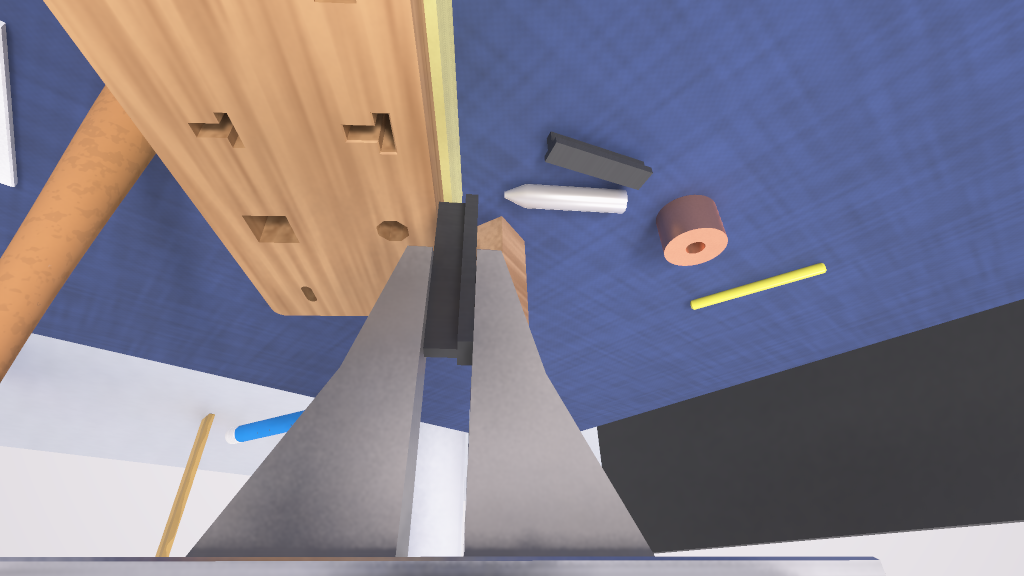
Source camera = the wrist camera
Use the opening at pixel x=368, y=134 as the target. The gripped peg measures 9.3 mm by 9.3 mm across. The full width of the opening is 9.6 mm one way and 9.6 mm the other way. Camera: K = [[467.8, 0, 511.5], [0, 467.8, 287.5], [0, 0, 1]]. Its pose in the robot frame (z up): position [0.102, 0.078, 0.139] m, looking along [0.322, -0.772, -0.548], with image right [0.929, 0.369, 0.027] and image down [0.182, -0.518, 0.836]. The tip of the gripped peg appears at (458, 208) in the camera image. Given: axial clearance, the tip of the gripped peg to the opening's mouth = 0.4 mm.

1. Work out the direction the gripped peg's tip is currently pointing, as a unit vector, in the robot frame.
[0.03, -0.06, -1.00]

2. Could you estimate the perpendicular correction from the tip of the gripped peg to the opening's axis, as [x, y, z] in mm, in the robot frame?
[-23.1, 14.2, 0.0]

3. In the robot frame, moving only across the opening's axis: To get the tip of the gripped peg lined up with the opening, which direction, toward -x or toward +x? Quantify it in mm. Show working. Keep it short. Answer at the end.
Move to the right ≈ -21.2 mm, along [0.99, 0.12, 0.00]
Move further from the camera ≈ -17.0 mm, along [0.12, -0.99, 0.00]
x: -21.2 × 0.99 + -17.0 × 0.12 = -23.0 mm
So: -x, 23.0 mm

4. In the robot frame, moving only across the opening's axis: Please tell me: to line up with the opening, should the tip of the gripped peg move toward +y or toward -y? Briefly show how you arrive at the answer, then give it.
Move to the right ≈ -21.2 mm, along [0.99, 0.12, 0.00]
Move further from the camera ≈ -17.0 mm, along [0.12, -0.99, 0.00]
y: -21.2 × 0.12 + -17.0 × -0.99 = 14.3 mm
So: +y

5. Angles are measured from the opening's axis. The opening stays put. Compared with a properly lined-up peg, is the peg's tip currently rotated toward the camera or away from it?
The tip is rotated 4° away from the camera.

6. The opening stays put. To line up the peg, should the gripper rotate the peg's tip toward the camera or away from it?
Rotate the tip 4° toward the camera.

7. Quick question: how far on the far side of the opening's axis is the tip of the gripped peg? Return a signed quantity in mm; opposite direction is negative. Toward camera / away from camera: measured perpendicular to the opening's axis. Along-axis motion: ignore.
17.0

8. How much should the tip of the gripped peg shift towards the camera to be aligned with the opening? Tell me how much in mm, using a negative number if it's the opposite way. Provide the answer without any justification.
17.0
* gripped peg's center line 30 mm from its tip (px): (451, 310)
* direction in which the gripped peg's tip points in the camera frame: [-0.02, -0.80, 0.60]
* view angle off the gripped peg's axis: 44°
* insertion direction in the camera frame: [-0.03, -0.84, 0.55]
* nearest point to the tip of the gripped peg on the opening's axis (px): (368, 135)
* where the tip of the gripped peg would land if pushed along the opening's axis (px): (458, 206)
